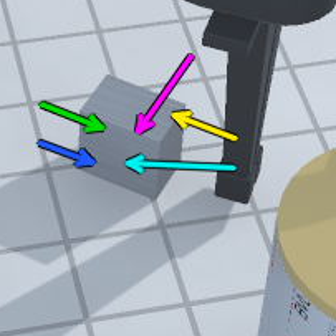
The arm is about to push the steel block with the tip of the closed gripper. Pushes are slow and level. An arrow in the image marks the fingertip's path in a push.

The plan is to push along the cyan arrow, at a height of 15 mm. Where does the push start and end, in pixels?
From (233, 167) to (128, 163)

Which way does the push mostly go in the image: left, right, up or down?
left

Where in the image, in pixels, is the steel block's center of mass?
(131, 137)

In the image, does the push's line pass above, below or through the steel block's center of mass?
Below it

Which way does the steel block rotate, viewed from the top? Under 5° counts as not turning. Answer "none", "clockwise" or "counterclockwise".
clockwise
